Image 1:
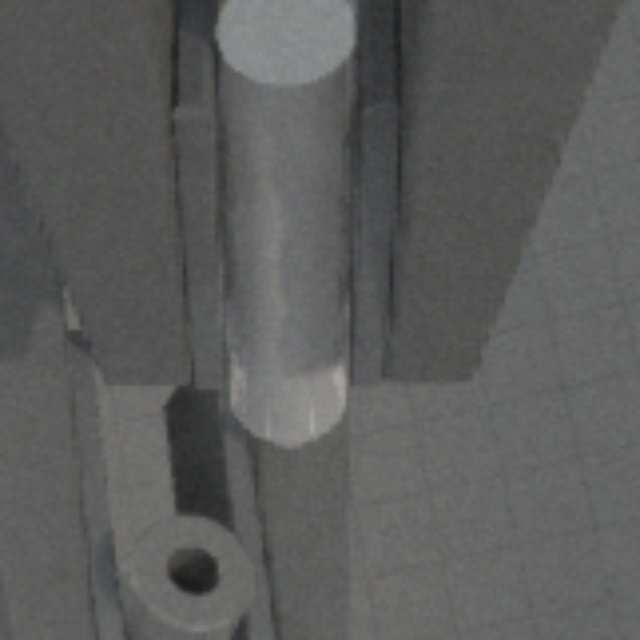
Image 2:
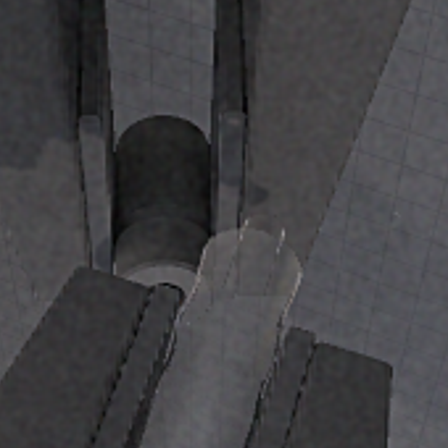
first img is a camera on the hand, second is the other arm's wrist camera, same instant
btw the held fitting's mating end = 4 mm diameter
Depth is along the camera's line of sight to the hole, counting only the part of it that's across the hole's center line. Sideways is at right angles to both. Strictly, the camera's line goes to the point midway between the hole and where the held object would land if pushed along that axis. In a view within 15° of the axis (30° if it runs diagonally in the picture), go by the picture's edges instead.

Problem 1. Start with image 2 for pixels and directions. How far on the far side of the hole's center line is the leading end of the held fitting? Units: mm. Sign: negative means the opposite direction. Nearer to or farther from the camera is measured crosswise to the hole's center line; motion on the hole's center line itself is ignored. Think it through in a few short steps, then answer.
Image 2: tip at [264, 228], hole at [164, 298]
Image 1: tip at [288, 429], hole at [194, 570]
Let g be the gap along the axis, d the offset away from image 2's camera, and s the offset to the right in image 2
s ≈ 10.3 mm
In image 2 it looks -6.5 mm out along the axis: 0.75 g + 0.66 d - 0.03 s = -6.5
In image 1 it looks 14.2 mm out along the axis: 0.5 g - 0.69 d + 0.52 s = 14.2
Solving: g = 1.8 mm, d = -11.5 mm
Final answer: -11.5

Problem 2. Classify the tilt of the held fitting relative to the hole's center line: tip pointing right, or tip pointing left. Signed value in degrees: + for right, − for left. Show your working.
Tip at [264, 228]
20 mm back along its center line: [213, 379]
If it were straight, that would be at [276, 392]
The difference has a component of 62.7 px left
At about 11.42 px/mm, that's 62.7 / 11.42 = 5.5 mm
Its rear end leans asin(5.5 / 20) = 16° that way, so its tip points right
Final answer: 16

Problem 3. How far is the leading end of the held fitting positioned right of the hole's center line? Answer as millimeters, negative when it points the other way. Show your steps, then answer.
Tip at [264, 228], hole at [164, 298]
Gap along the axis ≈ 1.9 mm
Pushed straight in, it lands at [263, 214]
Its miss has a component of 102.6 px right
Scale that way ≈ 9.93 px/mm
Offset = 102.6 / 9.93 = 10.3 mm
Final answer: 10.3

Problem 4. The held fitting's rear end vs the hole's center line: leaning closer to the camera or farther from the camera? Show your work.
If it were straight, the held fitting would be seen about 46° from end-on
It's seen about 43° from end-on
Its rear end leans 46 - 43 = 3° closer to the camera, so its tip points farther from the camera
Final answer: closer

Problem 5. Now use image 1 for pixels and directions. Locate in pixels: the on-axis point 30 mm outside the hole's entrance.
[298, 376]

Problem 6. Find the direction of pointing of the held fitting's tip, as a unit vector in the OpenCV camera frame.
[0.04, 0.40, 0.91]

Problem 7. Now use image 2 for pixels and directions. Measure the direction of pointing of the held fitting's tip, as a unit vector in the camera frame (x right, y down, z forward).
[0.30, -0.79, 0.54]

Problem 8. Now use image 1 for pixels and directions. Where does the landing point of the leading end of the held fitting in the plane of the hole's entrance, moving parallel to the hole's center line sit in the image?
[282, 440]
